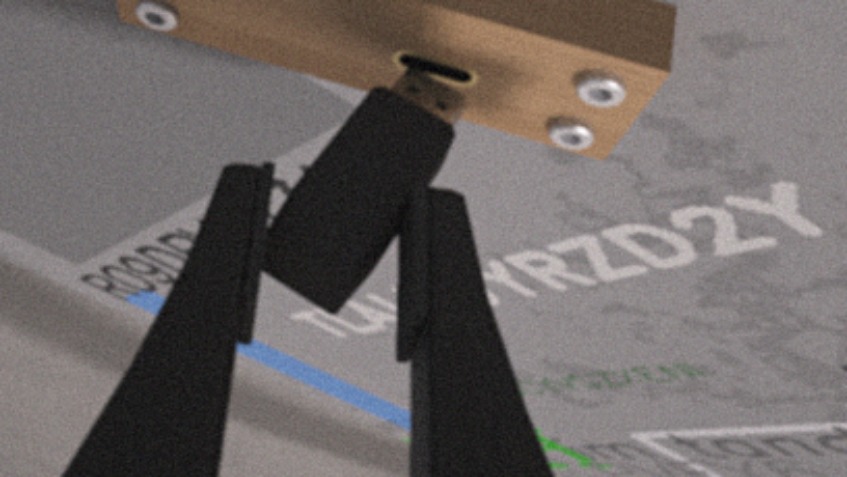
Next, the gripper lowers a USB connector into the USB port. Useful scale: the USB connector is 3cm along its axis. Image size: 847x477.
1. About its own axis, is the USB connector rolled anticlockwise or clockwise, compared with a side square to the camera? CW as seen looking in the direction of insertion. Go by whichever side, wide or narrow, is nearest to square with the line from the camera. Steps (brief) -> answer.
Across its tip, its midline runs from (406, 69) to (468, 104)
Square to the camera, that would run from (408, 66) to (466, 108)
So it's rolled about 10° anticlockwise
Answer: Anticlockwise
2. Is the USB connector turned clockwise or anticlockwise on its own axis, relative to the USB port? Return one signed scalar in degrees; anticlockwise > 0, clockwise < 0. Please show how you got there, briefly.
Across its tip, its midline runs from (406, 69) to (468, 104)
Matched to the USB port, that would run from (406, 69) to (468, 104)
So it's rolled about 0°
Answer: 0
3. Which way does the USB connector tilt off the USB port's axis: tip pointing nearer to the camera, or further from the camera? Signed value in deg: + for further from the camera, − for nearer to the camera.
12
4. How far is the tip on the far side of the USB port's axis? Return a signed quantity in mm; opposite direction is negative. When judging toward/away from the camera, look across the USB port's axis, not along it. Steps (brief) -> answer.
Tip at (437, 87), USB port at (435, 68)
Gap along the axis ≈ 1.3 mm
Pushed straight in, it lands at (439, 77)
Its miss has a component of 7.9 px further from the camera
Scale that way ≈ 4.78 px/mm
Offset = 7.9 / 4.78 = 1.7 mm
Answer: 1.7
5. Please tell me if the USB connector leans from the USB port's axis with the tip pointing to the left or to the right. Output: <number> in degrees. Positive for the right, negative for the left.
16
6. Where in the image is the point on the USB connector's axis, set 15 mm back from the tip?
(374, 173)
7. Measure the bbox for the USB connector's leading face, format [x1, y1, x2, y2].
[405, 65, 469, 108]
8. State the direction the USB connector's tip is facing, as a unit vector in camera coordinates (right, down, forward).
[0.50, -0.58, 0.64]
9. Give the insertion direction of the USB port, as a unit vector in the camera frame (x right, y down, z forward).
[0.26, -0.80, 0.54]
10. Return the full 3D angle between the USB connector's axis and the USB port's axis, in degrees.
20°
